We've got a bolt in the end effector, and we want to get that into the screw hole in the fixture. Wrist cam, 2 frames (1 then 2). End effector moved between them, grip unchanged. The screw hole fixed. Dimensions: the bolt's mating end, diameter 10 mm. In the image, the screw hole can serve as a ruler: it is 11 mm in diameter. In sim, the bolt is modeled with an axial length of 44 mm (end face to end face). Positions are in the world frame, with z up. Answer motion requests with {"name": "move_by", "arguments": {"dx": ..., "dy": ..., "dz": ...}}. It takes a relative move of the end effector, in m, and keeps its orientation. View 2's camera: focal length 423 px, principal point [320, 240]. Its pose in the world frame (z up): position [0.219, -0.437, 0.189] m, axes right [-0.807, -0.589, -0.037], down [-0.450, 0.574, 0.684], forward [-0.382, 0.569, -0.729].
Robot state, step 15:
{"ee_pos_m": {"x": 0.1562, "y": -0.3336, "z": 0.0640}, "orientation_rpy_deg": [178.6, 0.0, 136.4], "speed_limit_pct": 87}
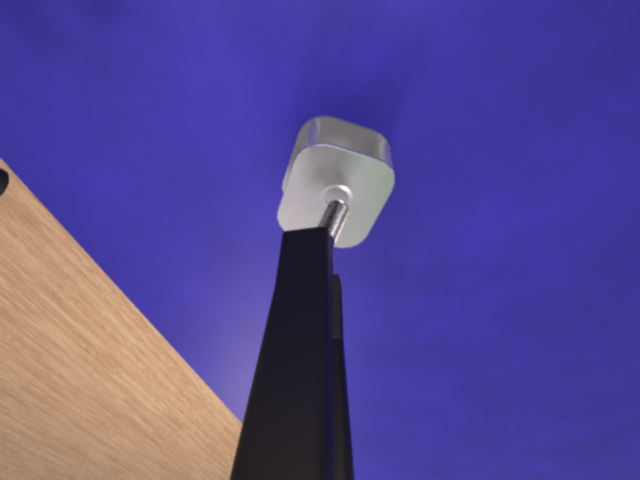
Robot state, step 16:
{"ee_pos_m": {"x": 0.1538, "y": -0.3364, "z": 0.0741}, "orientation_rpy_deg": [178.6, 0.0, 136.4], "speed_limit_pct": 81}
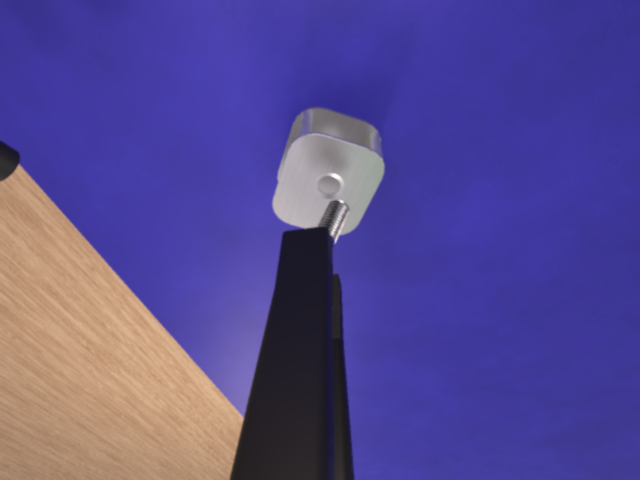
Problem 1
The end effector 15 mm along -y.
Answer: {"name": "move_by", "arguments": {"dx": 0.0000, "dy": -0.0150, "dz": 0.0000}}
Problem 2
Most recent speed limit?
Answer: 81%
